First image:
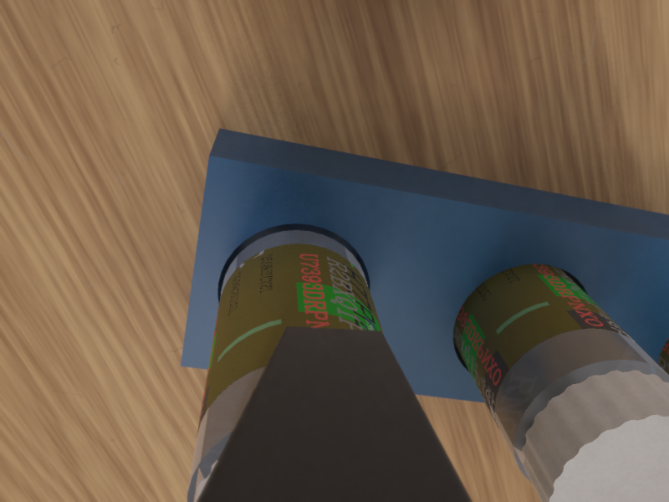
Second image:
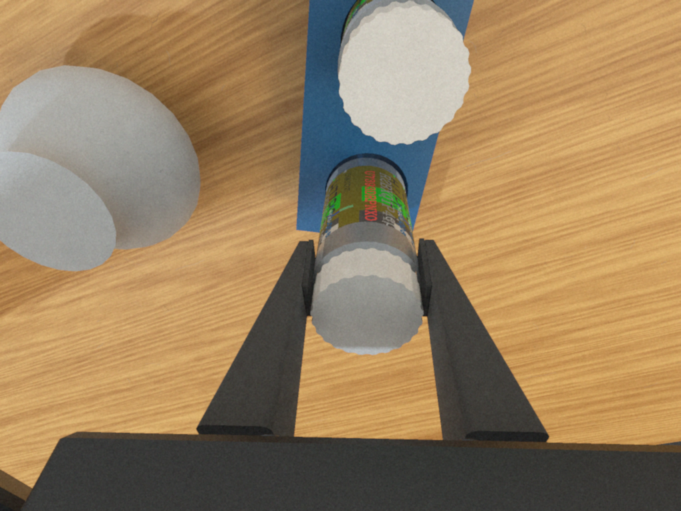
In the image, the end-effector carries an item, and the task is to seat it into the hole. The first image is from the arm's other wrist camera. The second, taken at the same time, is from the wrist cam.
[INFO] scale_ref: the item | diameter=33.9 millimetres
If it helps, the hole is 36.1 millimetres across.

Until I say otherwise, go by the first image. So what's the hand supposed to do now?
It's lined up and straight, so slide it straight in.
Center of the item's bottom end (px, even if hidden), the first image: (294,293)
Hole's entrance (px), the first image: (295,294)
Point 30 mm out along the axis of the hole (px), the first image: (300,370)
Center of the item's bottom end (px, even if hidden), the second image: (365,192)
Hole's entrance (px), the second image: (366,192)
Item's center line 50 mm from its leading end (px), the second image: (366,263)
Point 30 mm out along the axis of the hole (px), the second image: (366,230)
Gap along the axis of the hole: 0.2 mm
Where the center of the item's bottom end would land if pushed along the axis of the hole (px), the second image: (365,192)
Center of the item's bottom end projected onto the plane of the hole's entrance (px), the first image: (294,292)
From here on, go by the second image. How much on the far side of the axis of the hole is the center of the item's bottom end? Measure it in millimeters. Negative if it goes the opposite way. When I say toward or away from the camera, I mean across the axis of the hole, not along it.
0.0
